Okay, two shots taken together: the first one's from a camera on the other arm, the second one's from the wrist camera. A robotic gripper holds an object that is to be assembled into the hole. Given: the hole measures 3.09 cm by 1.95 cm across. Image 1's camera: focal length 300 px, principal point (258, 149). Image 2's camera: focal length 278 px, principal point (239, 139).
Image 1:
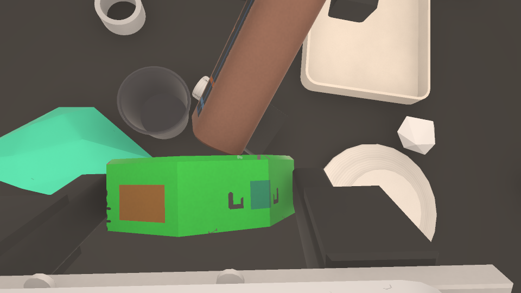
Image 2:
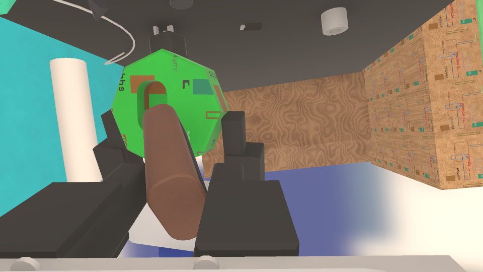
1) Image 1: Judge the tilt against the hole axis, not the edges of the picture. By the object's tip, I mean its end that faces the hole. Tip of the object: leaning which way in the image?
Left
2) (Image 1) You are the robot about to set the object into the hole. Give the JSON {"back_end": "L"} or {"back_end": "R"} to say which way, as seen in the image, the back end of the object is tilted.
{"back_end": "R"}
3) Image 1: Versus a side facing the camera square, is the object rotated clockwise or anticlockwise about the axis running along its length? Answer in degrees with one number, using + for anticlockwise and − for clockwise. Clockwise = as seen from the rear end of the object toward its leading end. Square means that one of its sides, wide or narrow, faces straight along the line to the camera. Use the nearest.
15
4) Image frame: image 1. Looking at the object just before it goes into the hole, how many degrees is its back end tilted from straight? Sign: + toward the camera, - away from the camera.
+27°
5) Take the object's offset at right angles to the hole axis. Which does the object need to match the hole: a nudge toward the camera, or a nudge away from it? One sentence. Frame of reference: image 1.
It needs a nudge away from the camera.
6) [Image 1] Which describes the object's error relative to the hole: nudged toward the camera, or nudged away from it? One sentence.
It's nudged toward the camera.
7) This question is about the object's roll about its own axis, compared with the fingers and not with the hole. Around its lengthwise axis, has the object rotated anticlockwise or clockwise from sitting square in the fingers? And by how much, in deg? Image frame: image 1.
18° anticlockwise
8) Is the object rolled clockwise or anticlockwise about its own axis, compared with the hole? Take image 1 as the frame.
Anticlockwise
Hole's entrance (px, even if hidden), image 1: (188, 158)
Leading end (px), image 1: (215, 134)
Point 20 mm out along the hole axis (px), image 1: (187, 108)
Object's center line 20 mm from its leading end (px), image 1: (240, 84)
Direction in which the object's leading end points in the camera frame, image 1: [-0.47, 0.84, 0.28]
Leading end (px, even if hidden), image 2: (165, 128)
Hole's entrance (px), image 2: (152, 107)
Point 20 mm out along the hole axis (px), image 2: (132, 107)
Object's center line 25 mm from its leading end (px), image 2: (170, 149)
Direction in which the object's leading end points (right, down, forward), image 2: [-0.31, -0.44, 0.84]
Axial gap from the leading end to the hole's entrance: 8 mm
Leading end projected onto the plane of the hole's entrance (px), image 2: (172, 127)
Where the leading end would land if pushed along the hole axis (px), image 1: (215, 157)
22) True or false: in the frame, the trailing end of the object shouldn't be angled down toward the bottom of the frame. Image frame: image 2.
True
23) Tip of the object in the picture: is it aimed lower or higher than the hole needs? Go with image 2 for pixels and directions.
higher
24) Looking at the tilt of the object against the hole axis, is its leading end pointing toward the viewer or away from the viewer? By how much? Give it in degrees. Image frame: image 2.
29° away
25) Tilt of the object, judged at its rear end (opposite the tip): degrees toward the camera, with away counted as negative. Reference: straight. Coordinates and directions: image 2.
29°
